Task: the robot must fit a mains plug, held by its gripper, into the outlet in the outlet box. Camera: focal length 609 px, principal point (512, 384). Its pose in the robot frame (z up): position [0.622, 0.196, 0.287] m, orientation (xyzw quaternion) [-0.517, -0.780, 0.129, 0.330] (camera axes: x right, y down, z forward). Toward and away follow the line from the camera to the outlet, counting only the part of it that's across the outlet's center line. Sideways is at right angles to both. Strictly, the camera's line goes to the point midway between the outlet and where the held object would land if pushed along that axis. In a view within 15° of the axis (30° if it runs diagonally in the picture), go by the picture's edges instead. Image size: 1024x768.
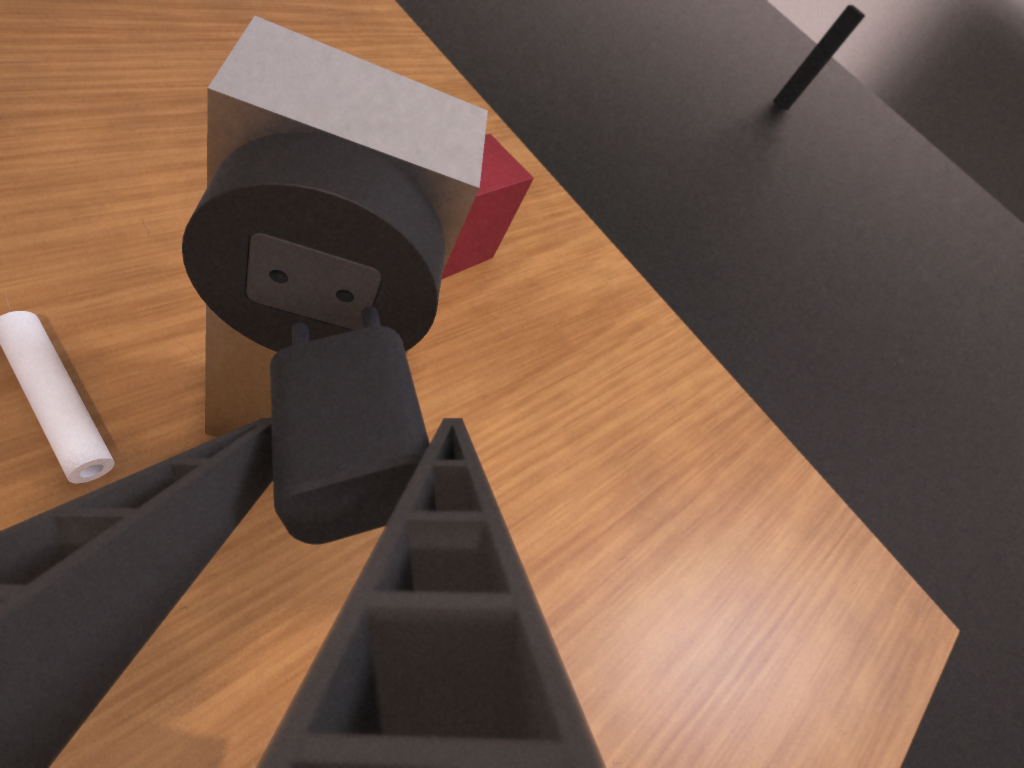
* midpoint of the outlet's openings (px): (312, 286)
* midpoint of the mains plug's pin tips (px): (334, 319)
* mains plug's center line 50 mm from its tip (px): (355, 456)
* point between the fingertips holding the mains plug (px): (363, 440)
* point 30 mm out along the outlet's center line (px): (286, 367)
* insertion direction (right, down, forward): [0.03, -0.80, 0.60]
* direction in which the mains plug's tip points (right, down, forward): [-0.29, -0.67, 0.68]
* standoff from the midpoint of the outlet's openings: 15.1 mm
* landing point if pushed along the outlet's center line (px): (345, 281)
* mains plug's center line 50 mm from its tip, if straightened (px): (288, 484)
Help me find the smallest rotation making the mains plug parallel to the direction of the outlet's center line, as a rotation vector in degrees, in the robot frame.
[-4, 15, -14]
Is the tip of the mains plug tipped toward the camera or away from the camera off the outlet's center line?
away
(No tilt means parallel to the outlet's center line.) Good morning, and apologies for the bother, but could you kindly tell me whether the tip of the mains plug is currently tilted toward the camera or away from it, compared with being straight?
Away
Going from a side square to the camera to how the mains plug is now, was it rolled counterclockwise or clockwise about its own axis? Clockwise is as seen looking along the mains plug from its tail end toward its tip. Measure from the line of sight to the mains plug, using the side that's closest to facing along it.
counterclockwise
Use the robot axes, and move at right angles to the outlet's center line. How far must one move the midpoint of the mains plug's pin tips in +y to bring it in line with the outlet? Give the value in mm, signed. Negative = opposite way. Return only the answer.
-8.4
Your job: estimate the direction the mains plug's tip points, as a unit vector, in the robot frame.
[-0.85, -0.45, -0.26]
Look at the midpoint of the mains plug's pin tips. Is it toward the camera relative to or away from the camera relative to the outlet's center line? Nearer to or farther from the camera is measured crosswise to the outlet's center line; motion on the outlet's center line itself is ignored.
toward
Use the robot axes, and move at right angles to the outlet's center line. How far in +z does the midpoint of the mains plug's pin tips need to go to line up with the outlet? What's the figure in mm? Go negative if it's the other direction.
-6.3
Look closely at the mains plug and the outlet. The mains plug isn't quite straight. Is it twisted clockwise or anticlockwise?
anticlockwise
